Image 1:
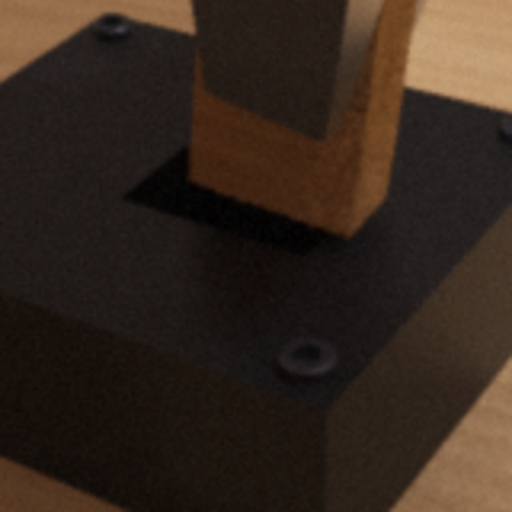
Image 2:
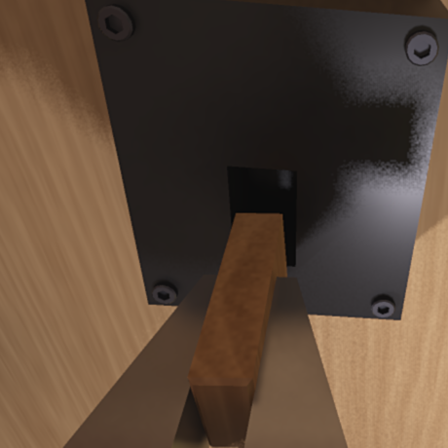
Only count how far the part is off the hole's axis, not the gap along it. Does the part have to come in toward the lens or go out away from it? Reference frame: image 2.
in
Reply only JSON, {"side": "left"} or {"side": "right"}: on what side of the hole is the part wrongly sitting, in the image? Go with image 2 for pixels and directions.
{"side": "right"}
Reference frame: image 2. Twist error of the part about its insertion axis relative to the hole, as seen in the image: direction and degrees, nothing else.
counterclockwise 3°
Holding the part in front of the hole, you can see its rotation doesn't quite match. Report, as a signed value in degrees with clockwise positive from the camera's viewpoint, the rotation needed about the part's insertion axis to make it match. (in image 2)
+3 degrees
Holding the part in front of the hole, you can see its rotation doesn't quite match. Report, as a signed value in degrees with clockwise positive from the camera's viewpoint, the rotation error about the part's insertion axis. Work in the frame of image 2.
-3 degrees
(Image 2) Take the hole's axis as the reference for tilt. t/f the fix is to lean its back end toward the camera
true
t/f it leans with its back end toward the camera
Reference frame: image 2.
false
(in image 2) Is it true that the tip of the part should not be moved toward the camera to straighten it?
Yes
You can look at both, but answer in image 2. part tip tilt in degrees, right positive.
-2
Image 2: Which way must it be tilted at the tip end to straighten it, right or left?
right
